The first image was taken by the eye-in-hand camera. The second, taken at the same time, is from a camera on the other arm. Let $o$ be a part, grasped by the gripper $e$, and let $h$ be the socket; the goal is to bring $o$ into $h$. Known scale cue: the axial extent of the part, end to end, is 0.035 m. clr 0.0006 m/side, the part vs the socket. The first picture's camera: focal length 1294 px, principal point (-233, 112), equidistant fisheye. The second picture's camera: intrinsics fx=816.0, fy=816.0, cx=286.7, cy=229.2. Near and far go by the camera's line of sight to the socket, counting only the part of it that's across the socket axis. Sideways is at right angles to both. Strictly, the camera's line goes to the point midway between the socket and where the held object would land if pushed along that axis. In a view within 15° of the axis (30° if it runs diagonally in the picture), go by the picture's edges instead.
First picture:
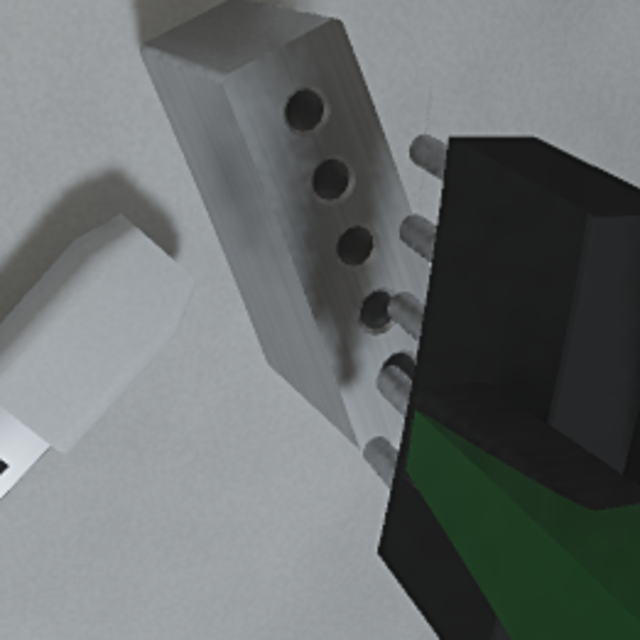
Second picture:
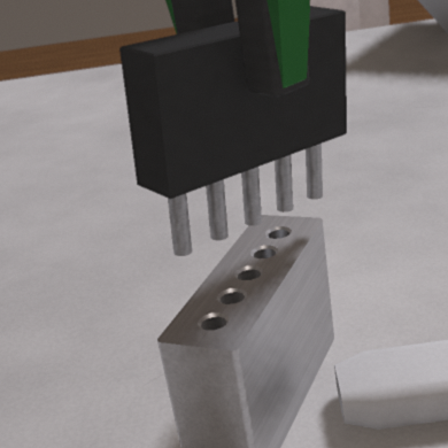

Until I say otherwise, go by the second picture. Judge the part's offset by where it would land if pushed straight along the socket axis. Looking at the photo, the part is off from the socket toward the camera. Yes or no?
No
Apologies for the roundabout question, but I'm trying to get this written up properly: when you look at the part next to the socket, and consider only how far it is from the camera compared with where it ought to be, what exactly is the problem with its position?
It's too far from the camera
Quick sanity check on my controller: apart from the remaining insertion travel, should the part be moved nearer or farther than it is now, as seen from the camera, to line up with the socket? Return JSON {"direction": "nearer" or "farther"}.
{"direction": "nearer"}
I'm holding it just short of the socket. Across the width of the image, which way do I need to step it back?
To the left.
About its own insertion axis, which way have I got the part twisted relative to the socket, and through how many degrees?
Clockwise, through 27 degrees.
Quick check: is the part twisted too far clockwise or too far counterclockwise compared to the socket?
clockwise
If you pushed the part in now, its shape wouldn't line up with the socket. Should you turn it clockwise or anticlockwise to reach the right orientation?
Turn it anticlockwise.
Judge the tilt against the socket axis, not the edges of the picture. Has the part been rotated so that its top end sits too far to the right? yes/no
yes
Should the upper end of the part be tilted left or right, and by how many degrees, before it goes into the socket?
Left, 4 degrees
